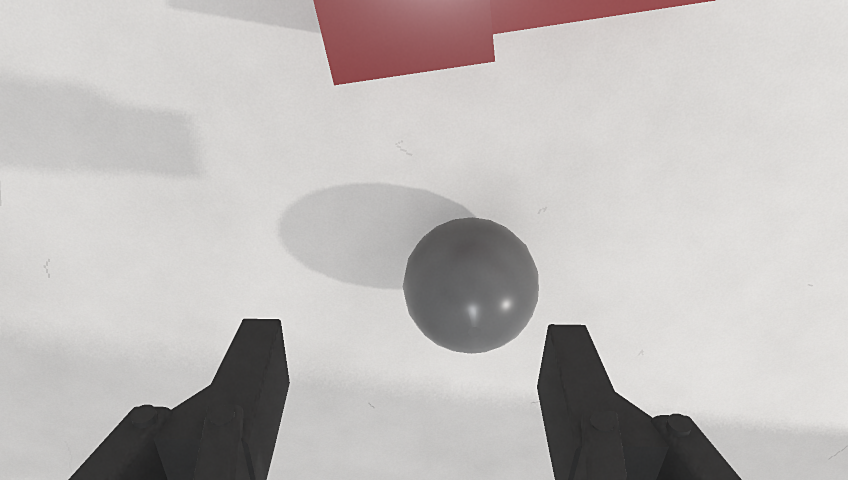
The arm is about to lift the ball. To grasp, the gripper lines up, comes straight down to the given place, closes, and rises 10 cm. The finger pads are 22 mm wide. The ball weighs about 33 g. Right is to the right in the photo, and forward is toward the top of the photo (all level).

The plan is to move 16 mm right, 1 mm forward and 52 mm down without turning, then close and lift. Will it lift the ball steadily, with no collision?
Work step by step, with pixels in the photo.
Open fingertips: (367, 230) and (569, 234)
Their height above the table: 33 mm
Way in: clear.
The fingers overlap it by 6 mm from their tips.
They meet a corner or a slope.
That's too steep for friction to hold.
Answer: No
